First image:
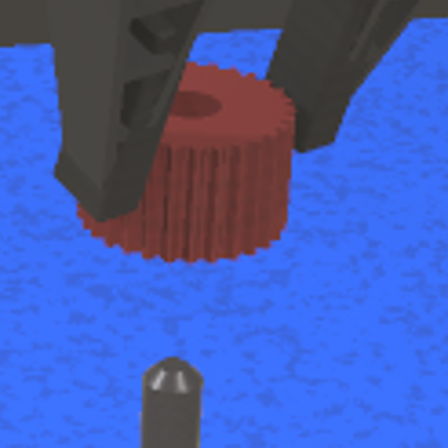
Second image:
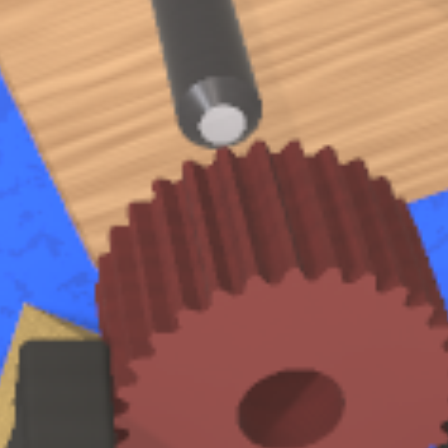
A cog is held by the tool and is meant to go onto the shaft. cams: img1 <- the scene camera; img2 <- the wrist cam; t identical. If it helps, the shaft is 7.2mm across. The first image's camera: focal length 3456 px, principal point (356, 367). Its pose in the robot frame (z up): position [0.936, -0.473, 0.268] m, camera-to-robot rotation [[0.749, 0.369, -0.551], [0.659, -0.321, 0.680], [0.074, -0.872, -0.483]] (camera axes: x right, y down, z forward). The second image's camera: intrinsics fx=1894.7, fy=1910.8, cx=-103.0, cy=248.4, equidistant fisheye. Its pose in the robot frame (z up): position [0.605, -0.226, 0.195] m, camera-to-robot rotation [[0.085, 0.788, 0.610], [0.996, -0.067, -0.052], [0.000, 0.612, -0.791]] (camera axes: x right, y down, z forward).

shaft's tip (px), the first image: (173, 364)
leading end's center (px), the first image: (182, 216)
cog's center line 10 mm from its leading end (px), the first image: (187, 138)
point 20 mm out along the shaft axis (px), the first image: (182, 214)
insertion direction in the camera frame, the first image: [-0.07, 0.87, 0.48]
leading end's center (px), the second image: (259, 277)
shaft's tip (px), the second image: (222, 124)
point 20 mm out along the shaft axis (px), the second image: (259, 279)
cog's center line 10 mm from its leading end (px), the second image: (281, 368)
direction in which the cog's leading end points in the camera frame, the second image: [-0.01, -0.61, 0.79]
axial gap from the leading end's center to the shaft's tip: 19.8 mm
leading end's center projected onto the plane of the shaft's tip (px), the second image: (222, 125)
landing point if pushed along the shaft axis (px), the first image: (174, 364)
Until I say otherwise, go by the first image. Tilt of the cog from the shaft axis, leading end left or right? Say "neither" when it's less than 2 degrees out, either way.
neither
